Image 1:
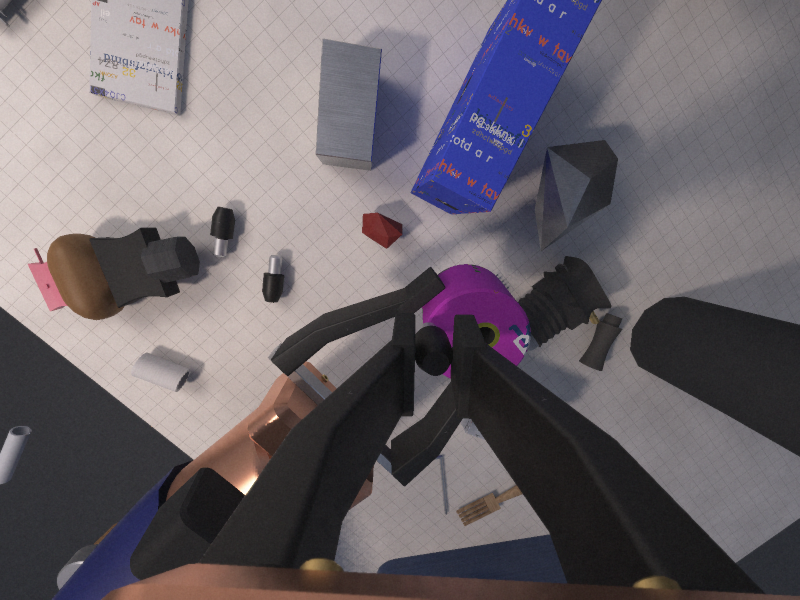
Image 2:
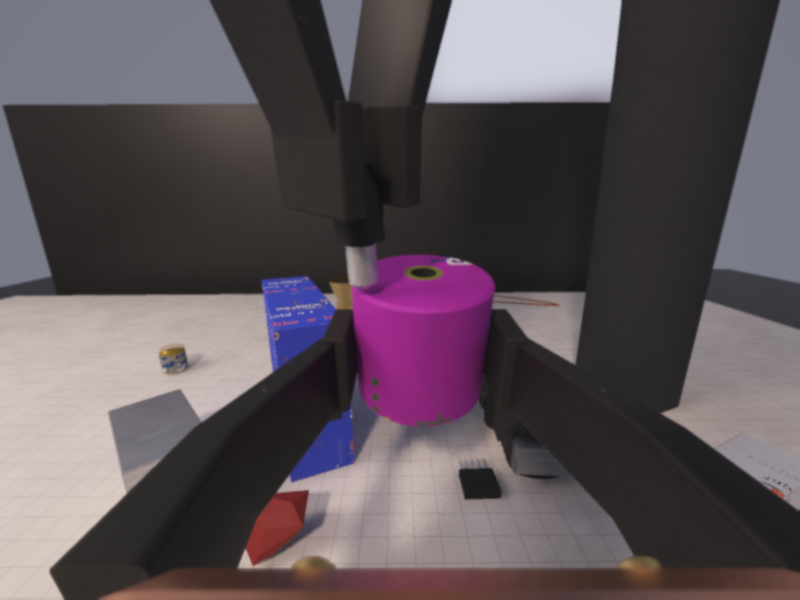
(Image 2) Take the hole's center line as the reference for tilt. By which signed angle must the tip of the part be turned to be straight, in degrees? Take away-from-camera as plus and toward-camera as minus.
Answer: +5°
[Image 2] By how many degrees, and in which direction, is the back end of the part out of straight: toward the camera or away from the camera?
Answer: 5°, away from the camera
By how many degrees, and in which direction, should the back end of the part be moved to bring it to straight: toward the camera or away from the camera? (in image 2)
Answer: 5°, toward the camera
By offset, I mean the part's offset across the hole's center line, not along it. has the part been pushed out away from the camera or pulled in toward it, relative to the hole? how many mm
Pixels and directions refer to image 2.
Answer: pulled in toward the camera, 17.4 mm
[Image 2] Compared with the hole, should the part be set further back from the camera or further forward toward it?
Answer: Further back
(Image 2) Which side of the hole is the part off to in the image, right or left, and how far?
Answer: Left, 19.4 mm
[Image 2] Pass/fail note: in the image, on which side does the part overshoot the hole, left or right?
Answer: Left
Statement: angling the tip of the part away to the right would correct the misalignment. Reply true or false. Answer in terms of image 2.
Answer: false
